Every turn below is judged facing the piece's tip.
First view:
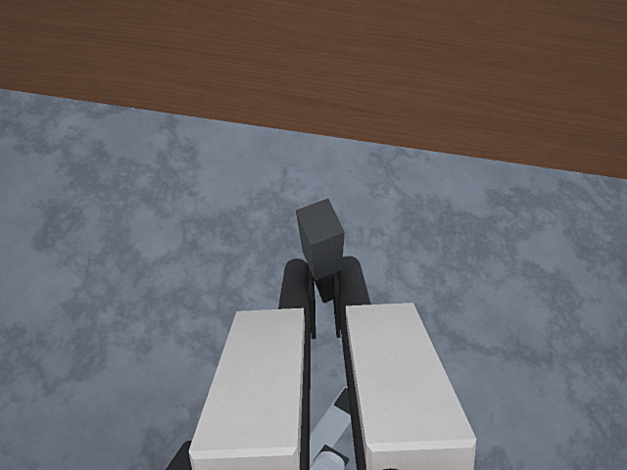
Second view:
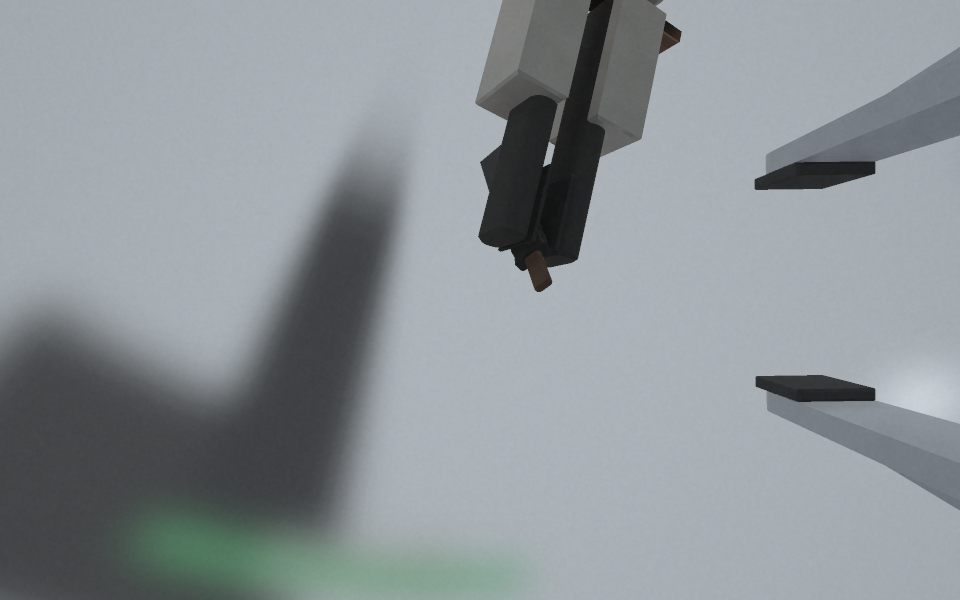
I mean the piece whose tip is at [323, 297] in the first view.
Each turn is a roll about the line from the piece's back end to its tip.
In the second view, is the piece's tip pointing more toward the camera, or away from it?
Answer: Toward

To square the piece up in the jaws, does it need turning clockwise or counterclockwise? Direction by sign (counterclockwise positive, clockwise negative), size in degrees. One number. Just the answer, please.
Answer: 19.6
